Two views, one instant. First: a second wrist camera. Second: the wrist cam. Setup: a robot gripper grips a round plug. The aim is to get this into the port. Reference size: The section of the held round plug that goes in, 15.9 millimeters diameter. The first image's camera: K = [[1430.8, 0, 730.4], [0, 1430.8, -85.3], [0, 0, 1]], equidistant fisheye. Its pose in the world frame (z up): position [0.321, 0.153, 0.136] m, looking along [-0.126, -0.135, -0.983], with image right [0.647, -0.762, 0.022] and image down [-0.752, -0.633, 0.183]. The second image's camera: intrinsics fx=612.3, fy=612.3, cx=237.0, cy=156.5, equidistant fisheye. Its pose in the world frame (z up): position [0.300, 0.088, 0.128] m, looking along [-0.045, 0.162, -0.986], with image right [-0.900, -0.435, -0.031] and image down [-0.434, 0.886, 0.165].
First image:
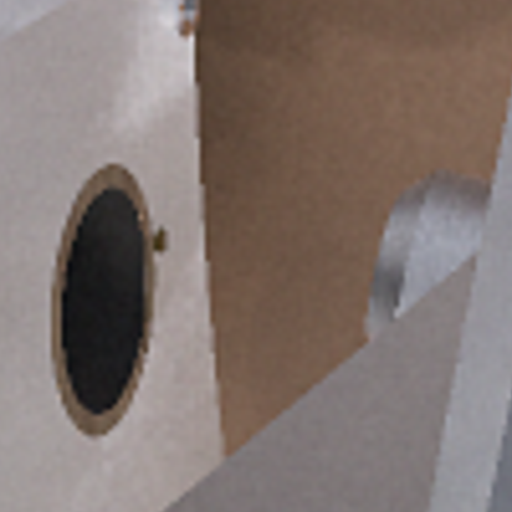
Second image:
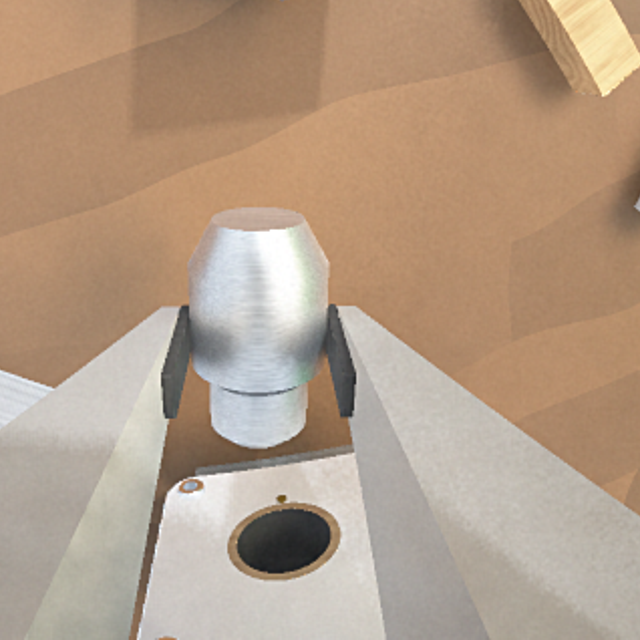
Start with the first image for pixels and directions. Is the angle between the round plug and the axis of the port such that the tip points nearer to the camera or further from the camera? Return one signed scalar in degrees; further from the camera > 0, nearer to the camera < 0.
-5
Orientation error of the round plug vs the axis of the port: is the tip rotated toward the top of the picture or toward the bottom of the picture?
Up
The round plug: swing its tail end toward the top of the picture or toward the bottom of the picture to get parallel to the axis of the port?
Up
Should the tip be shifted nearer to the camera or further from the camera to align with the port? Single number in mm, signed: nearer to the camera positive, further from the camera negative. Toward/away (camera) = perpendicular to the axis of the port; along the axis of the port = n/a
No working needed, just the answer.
+7.5
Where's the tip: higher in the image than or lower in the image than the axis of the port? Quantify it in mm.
Higher, 4.8 mm
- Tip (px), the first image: [385, 264]
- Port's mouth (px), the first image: [106, 300]
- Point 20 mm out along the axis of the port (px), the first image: [376, 330]
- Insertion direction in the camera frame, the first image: [-1.00, -0.05, -0.03]
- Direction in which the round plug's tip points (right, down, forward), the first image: [-0.97, -0.23, -0.06]
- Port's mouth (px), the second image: [283, 539]
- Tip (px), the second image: [258, 429]
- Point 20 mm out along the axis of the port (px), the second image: [263, 453]
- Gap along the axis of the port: 18.9 mm
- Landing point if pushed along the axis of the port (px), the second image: [277, 507]
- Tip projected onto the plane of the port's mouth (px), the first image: [147, 240]
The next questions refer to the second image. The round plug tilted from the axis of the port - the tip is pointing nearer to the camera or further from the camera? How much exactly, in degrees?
Further, 1 degree
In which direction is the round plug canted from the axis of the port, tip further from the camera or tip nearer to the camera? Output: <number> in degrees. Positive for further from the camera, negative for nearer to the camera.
+1
